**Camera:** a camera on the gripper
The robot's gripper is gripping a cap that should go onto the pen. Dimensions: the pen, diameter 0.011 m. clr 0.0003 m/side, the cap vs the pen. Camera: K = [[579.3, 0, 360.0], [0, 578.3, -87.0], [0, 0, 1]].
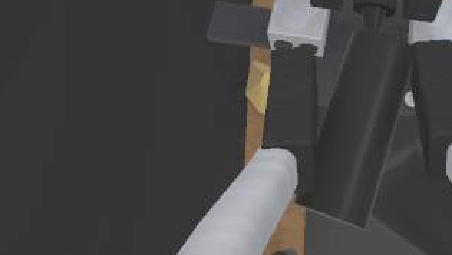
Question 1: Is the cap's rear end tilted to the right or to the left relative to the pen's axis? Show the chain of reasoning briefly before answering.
Leading end at (384, 42)
30 mm back along its center line: (339, 184)
If it were straight, that would be at (368, 191)
The difference has a component of 29.4 px to the left
At about 5.11 px/mm, that's 29.4 / 5.11 = 5.8 mm
Its rear end leans asin(5.8 / 30) = 11° that way, so its leading end points to the right
So: Left

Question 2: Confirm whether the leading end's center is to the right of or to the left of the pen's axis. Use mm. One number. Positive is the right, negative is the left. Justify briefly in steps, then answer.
Leading end at (384, 42), pen at (370, 36)
Gap along the axis ≈ 1.5 mm
Pushed straight on, it lands at (385, 35)
Its miss has a component of 14.1 px to the right
Scale that way ≈ 4.48 px/mm
Offset = 14.1 / 4.48 = 3.1 mm
So: 3.1
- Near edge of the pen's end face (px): (371, 33)
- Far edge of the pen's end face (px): (370, 38)
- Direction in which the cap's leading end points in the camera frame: [0.31, -0.82, 0.48]
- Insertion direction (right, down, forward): [0.12, -0.87, 0.49]
